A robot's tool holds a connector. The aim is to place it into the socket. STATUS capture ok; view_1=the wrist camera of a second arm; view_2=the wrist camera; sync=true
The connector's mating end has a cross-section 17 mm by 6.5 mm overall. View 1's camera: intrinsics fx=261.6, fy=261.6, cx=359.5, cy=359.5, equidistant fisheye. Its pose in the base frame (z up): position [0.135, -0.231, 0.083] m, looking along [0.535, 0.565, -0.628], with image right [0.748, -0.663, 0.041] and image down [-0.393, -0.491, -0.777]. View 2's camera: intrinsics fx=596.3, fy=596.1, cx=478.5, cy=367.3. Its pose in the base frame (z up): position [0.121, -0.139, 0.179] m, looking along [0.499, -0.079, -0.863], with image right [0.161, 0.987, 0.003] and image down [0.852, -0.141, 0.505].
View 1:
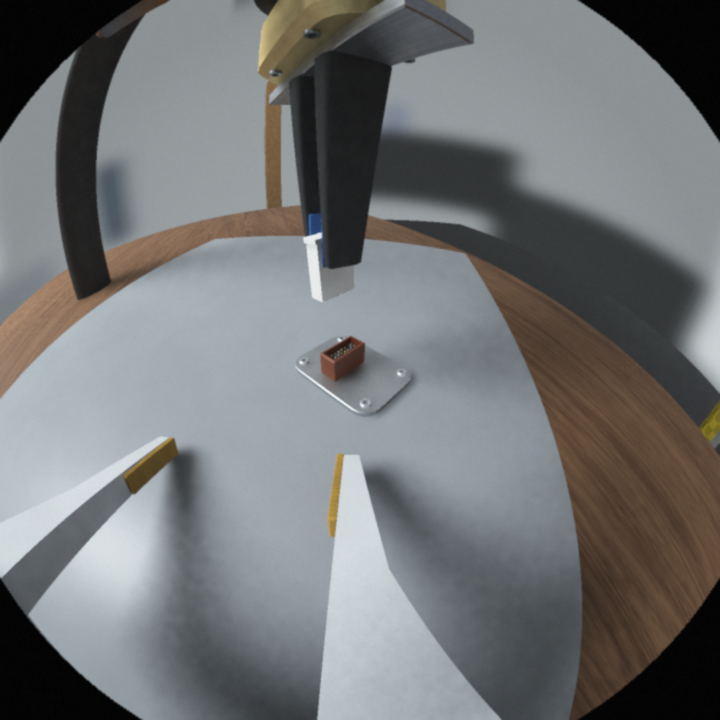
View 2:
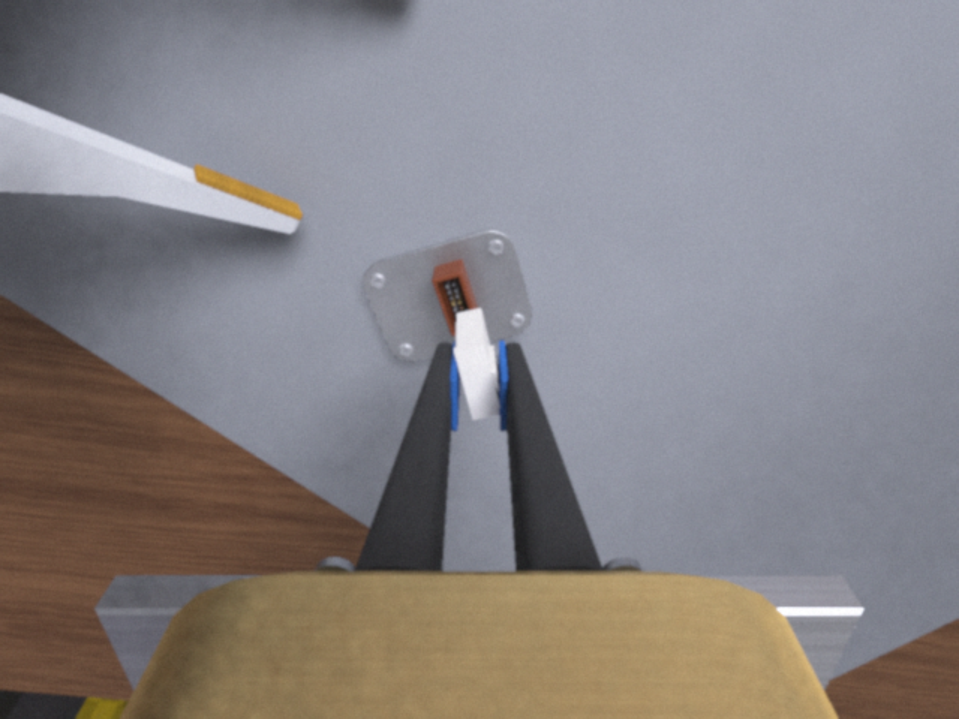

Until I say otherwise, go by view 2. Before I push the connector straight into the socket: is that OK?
No. Swing the connector's rear end 3° away from the viewer, pivoting on its leading end. Roll it 4° anticlockwise, as seen from its rear end. Move the connector 6.0 mm to the left and 1.4 mm away from the viewer. Then guide it straight in.

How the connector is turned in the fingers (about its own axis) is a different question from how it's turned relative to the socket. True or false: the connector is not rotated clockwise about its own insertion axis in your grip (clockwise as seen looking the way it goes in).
True
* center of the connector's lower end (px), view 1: (333, 293)
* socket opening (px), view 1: (343, 347)
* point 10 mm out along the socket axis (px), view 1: (343, 328)
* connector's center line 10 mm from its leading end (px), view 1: (332, 270)
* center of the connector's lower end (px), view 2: (476, 339)
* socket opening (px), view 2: (456, 305)
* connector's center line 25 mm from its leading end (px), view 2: (478, 383)
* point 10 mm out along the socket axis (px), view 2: (455, 319)
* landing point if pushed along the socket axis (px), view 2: (476, 302)
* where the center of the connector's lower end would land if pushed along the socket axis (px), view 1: (334, 341)
